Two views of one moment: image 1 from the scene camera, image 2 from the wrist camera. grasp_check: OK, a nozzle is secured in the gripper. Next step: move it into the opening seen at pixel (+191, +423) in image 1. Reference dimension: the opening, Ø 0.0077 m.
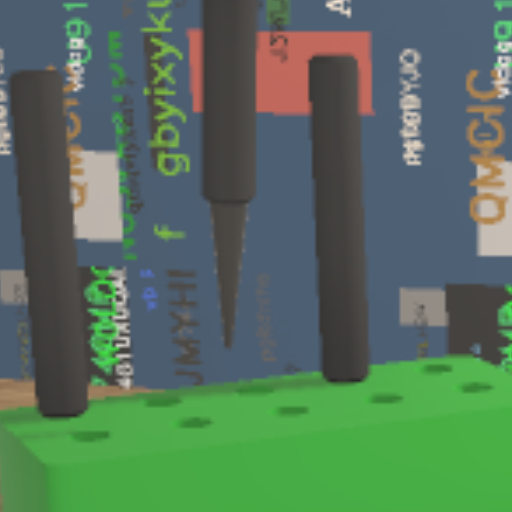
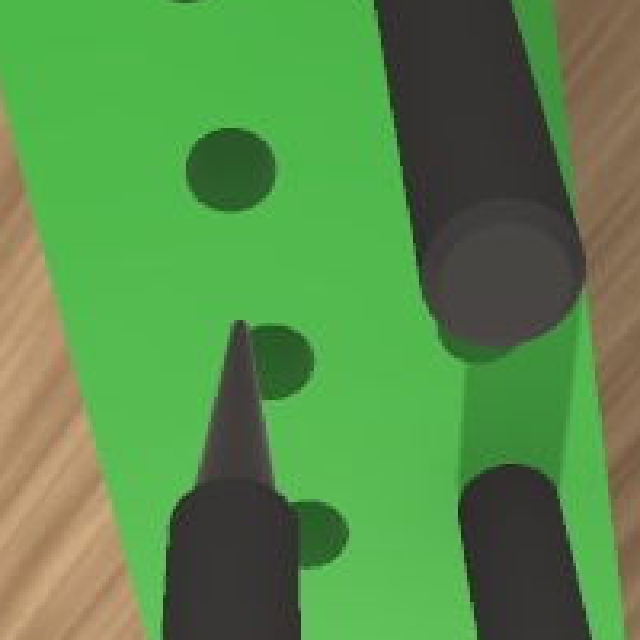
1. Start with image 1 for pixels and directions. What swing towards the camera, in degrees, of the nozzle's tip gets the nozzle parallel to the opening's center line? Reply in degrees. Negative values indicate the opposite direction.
1
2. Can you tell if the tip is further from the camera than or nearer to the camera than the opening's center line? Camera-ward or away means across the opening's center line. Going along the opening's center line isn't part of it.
further
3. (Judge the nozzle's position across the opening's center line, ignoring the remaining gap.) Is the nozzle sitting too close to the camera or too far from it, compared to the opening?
Too far
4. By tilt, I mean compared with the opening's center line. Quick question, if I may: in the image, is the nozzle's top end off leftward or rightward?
It is off 3° rightward.
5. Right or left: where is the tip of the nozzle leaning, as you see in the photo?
left
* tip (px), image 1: [228, 347]
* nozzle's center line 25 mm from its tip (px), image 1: [228, 208]
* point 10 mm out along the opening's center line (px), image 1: [187, 368]
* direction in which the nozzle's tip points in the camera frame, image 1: [-0.04, 0.95, 0.31]
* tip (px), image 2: [240, 327]
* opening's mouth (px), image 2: [230, 170]
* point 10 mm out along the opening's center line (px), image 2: [232, 224]
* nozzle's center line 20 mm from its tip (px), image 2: [235, 471]
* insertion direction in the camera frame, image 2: [0.00, -0.60, 0.80]
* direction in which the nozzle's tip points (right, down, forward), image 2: [0.03, -0.64, 0.77]
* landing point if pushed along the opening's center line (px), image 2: [237, 252]
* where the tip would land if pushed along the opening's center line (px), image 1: [232, 419]
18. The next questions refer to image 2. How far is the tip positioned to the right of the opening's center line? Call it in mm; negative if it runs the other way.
0
